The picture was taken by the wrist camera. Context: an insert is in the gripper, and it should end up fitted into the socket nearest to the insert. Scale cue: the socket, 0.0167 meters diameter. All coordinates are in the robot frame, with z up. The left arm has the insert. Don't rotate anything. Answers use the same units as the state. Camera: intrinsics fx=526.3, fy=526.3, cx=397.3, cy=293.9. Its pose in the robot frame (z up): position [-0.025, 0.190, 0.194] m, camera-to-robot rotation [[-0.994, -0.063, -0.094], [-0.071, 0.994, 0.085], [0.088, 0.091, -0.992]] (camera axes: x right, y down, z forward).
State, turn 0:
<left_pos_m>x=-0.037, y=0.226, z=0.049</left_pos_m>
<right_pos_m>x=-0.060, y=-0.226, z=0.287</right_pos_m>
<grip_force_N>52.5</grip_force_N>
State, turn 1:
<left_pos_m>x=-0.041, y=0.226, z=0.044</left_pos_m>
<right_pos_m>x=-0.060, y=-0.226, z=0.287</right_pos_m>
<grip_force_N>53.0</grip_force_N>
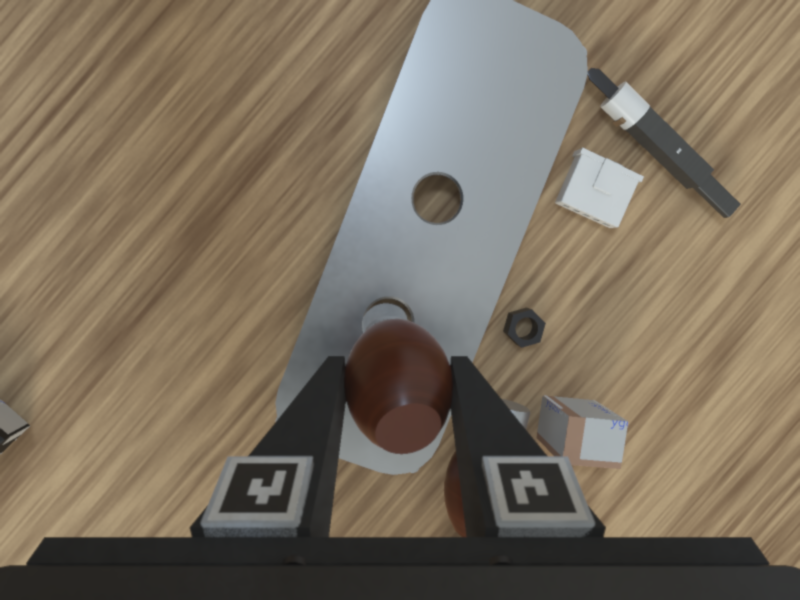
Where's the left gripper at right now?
x=-0.041, y=0.226, z=0.044
